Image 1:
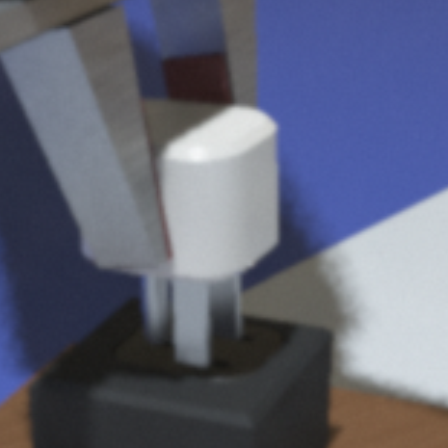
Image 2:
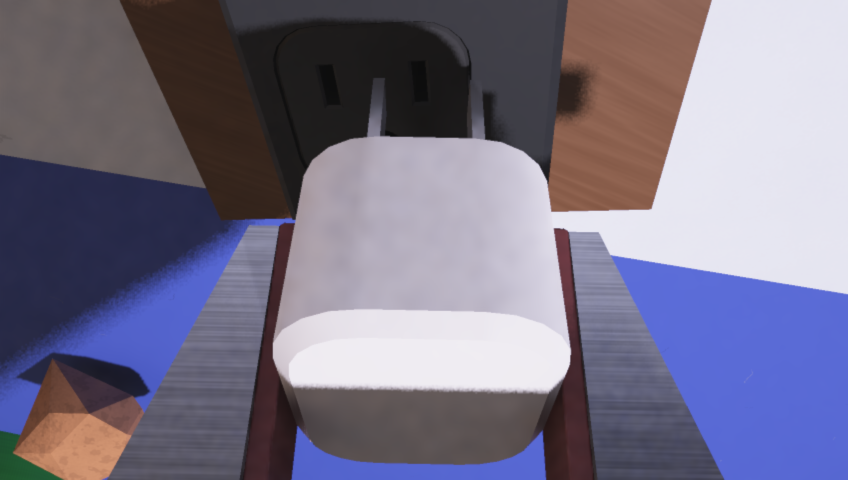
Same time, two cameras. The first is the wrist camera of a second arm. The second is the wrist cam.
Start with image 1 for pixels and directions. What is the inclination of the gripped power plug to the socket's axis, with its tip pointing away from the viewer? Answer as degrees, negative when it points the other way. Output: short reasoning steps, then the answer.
If it were straight, the gripped power plug would be seen about 65° from end-on
It's seen about 65° from end-on
Its tail end leans 65 - 65 = 0°
Final answer: 0
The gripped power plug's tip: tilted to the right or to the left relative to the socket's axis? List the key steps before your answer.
Tip at (185, 346)
30 mm back along its center line: (178, 193)
If it were straight, that would be at (183, 193)
The difference has a component of 5.8 px to the left
At about 5.58 px/mm, that's 5.8 / 5.58 = 1.0 mm
Its tail end leans asin(1.0 / 30) = 2° that way, so its tip points to the right
Final answer: right
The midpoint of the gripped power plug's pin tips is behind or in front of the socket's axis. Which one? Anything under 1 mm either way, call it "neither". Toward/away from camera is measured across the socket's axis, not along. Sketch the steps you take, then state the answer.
Image 1: tip at (185, 346), socket at (199, 345)
Image 2: tip at (426, 125), socket at (379, 114)
Let g be the gap along the axis, d the offset away from image 1's camera, and s the offset to the right in image 1
s ≈ -2.7 mm
In image 1 it looks -0.2 mm out along the axis: 0.91 g + 0.42 d = -0.2
In image 2 it looks 6.8 mm across the axis (right is positive): -0.81 d - 0.58 s = 6.8
Solving: g = 2.8 mm, d = -6.5 mm
Final answer: in front
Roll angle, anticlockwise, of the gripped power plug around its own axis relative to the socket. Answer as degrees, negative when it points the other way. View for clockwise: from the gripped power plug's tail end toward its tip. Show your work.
Across its tip, its midline runs from (147, 339) to (223, 353)
Matched to the socket, that would run from (145, 340) to (225, 351)
So it's rolled about 5° clockwise
Final answer: -5
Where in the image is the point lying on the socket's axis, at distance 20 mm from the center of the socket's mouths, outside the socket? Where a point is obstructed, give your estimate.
(198, 247)
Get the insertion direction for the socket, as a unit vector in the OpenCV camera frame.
[0.01, 0.88, 0.48]
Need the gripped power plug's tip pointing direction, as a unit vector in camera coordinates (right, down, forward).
[0.05, 0.88, 0.48]
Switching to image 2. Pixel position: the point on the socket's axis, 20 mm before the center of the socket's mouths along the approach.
(366, 216)
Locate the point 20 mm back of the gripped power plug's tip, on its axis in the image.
(424, 234)
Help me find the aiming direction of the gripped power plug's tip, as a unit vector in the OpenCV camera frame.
[0.02, -0.78, 0.62]
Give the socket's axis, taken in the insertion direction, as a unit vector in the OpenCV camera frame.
[0.03, -0.76, 0.65]
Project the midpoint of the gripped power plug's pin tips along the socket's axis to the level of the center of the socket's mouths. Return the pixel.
(427, 112)
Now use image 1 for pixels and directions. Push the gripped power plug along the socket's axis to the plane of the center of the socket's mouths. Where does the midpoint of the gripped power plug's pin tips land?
(185, 359)
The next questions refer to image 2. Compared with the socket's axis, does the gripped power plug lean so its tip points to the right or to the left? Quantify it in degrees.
1° left
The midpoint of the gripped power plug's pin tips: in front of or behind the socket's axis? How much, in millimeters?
1.2 mm in front
